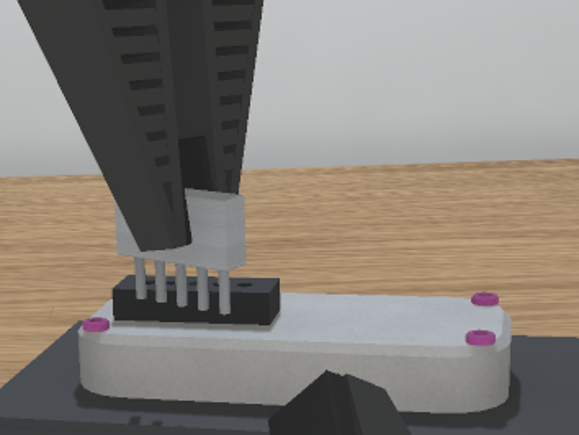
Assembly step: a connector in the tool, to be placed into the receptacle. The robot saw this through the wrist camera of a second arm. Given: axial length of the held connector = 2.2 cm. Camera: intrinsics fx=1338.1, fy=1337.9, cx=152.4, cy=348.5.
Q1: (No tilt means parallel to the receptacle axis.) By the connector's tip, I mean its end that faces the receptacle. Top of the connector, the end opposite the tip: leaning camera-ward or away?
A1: Camera-ward
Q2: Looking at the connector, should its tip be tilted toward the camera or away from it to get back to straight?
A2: toward
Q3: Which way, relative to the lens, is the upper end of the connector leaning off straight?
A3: Toward the lens
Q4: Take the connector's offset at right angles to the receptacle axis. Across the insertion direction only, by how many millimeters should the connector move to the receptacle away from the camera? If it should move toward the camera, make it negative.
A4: +19 mm
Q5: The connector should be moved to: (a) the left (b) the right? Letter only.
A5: b
